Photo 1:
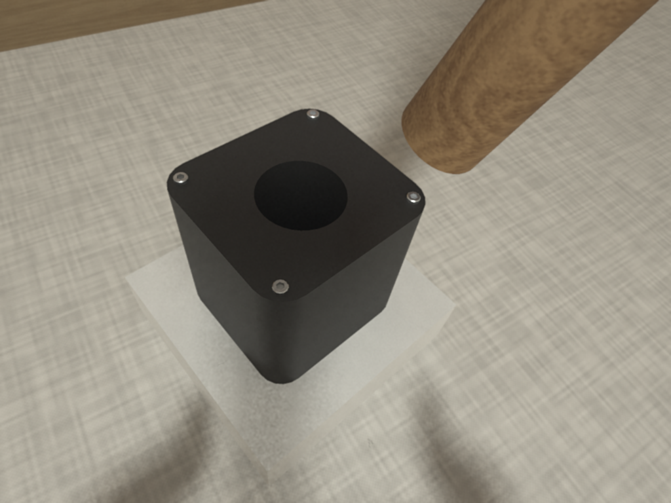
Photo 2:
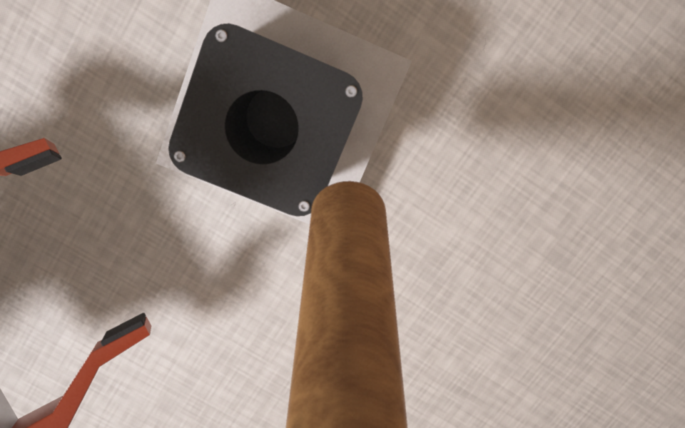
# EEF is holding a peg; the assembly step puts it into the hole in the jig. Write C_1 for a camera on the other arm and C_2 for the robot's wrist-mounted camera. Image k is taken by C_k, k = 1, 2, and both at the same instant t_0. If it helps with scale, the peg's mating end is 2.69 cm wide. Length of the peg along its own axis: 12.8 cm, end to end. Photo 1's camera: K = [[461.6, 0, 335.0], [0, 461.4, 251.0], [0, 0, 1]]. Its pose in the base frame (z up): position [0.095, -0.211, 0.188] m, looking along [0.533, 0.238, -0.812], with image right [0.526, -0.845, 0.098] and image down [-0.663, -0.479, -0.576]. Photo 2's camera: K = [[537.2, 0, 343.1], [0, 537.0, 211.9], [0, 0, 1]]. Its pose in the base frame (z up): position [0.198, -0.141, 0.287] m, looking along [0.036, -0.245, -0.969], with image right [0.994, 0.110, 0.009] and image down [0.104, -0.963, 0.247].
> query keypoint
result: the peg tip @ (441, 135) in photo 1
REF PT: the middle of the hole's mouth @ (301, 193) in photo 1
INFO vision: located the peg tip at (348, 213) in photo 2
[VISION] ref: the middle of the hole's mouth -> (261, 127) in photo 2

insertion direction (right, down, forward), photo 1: [-0.10, 0.58, 0.81]
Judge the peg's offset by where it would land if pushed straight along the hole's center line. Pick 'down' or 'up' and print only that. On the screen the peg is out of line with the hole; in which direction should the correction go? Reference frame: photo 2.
up
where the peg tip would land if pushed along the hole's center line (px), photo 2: (348, 205)
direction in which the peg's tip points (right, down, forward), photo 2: [0.01, -0.54, 0.84]
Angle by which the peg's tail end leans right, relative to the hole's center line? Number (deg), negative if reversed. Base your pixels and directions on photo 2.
-1
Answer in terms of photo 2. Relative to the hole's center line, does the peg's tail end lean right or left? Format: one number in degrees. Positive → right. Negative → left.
-1
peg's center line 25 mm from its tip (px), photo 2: (348, 255)
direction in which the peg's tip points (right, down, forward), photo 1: [-0.37, 0.40, 0.84]
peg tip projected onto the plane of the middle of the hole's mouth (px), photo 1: (430, 164)
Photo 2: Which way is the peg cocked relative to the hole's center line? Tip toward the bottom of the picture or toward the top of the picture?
up
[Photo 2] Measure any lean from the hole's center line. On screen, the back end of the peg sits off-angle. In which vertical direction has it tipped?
Down
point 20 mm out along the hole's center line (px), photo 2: (253, 133)
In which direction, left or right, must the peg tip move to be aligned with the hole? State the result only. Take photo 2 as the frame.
left
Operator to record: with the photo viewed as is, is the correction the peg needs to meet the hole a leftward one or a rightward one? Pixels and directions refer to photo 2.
Leftward
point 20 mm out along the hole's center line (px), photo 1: (304, 140)
